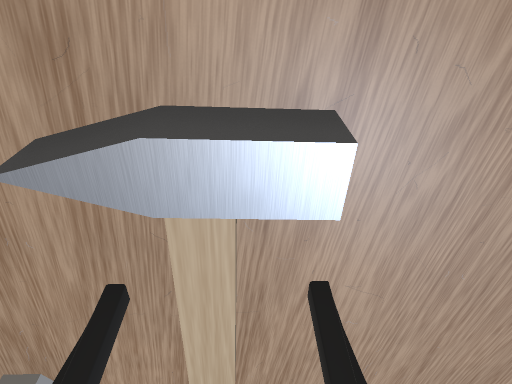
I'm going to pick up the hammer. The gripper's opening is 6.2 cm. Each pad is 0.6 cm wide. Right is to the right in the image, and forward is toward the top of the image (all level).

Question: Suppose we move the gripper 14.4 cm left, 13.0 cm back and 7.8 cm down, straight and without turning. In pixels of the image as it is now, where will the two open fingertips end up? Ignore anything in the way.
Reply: (6, 326) and (89, 324)

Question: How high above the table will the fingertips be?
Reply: -2.7 cm

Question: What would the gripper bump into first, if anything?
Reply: The hammer

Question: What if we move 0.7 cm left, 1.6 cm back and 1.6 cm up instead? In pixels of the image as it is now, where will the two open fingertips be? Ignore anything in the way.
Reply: (103, 361) and (290, 357)
